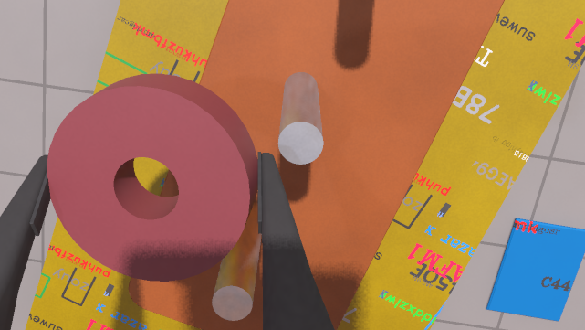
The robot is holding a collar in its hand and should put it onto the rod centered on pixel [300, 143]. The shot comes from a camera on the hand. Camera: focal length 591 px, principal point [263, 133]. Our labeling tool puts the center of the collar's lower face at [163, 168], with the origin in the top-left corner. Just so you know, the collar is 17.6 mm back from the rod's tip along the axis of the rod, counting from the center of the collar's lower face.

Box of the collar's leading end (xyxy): [72, 73, 259, 254]
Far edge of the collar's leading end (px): [143, 249]
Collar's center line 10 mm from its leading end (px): [149, 185]
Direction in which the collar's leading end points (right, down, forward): [0.15, -0.31, 0.94]
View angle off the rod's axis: 20 degrees
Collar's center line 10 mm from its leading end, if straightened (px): [153, 186]
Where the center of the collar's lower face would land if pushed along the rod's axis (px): [178, 142]
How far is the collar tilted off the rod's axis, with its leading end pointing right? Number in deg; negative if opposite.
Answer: 5
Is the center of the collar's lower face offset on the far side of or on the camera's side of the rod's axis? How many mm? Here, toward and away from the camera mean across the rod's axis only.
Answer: Far side, 9.4 mm
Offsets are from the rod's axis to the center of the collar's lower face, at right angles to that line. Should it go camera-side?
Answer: Yes.
